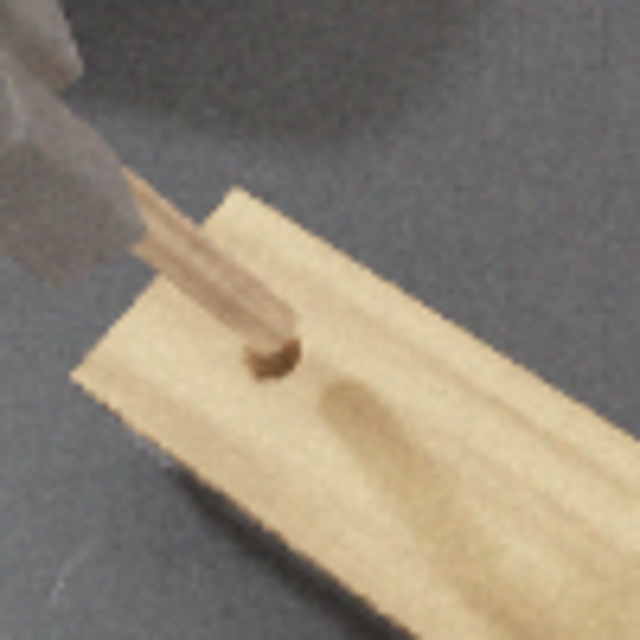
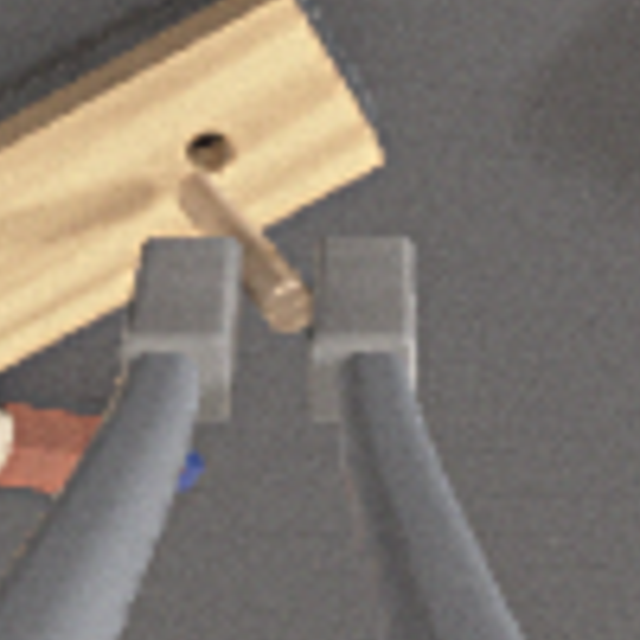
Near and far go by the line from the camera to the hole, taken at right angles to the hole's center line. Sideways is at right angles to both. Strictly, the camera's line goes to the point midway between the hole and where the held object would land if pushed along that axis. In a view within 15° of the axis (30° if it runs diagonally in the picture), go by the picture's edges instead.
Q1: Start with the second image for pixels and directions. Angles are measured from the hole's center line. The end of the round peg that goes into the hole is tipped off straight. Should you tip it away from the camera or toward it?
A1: toward
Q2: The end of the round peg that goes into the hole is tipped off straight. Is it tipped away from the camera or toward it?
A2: away
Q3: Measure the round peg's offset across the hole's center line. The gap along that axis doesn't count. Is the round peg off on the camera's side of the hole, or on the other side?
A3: the other side
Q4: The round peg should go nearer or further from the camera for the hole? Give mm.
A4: Nearer, 2 mm.
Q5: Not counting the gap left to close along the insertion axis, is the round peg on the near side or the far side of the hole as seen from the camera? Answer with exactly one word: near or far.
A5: far
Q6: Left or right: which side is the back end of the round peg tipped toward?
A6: Right
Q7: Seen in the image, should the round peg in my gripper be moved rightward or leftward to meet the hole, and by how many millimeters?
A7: Rightward, 2 mm
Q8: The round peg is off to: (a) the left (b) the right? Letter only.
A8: a
